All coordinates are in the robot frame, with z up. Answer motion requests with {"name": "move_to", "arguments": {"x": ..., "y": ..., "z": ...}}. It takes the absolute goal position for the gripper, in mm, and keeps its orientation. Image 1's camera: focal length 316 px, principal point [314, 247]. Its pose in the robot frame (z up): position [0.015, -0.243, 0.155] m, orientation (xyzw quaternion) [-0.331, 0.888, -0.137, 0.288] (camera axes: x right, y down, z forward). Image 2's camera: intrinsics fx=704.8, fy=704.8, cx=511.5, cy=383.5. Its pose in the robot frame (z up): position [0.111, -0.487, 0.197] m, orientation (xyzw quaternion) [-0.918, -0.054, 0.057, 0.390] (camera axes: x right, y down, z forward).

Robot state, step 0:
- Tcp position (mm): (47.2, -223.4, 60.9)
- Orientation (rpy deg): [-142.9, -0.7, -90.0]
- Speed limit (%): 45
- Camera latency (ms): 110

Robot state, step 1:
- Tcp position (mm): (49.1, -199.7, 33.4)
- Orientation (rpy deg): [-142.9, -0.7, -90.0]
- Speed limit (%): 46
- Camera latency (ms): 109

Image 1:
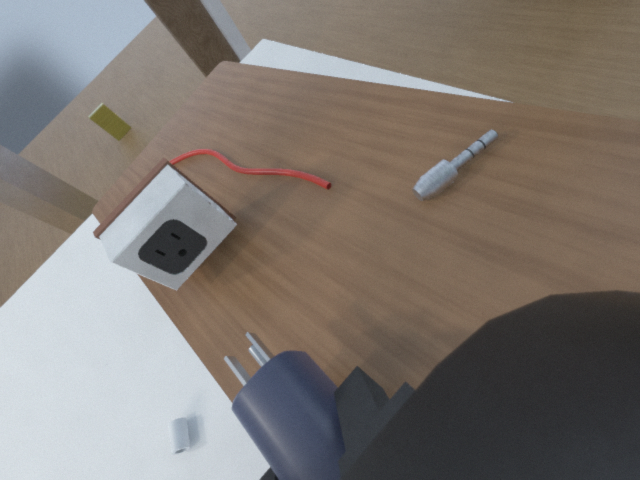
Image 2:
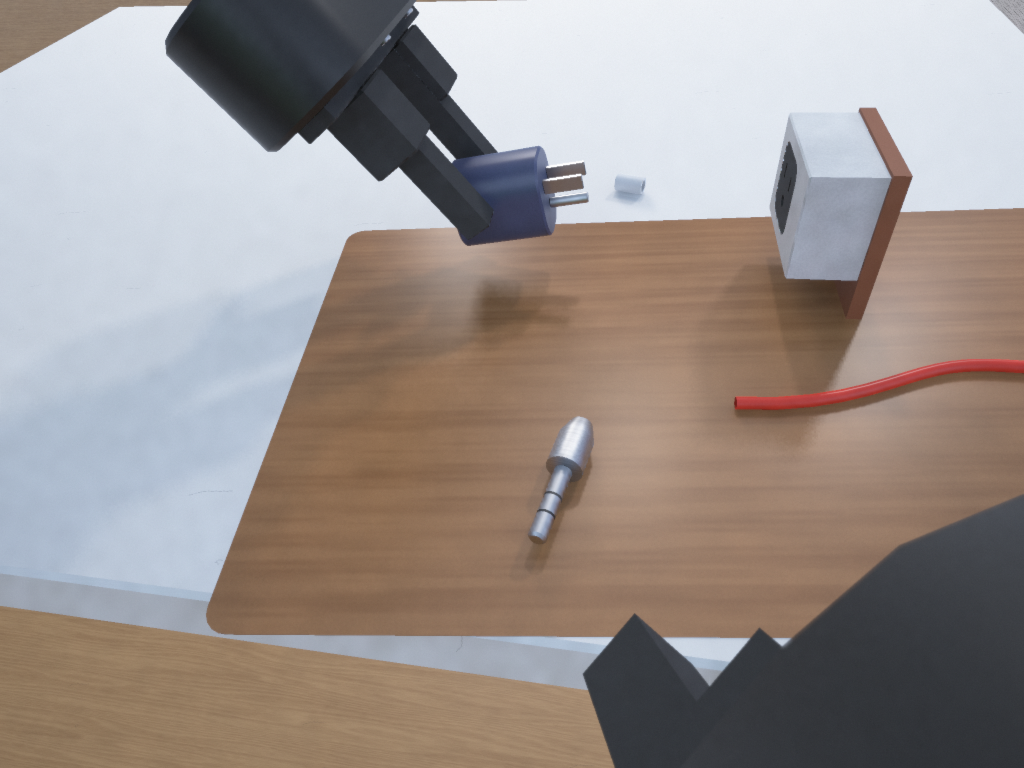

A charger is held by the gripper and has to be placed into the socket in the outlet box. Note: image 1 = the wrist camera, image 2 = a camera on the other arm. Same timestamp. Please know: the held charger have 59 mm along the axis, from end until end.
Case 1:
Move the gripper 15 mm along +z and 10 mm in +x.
{"name": "move_to", "arguments": {"x": 59.1, "y": -199.7, "z": 48.4}}

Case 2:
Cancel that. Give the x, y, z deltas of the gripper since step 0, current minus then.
(1.9, 23.7, -27.5)
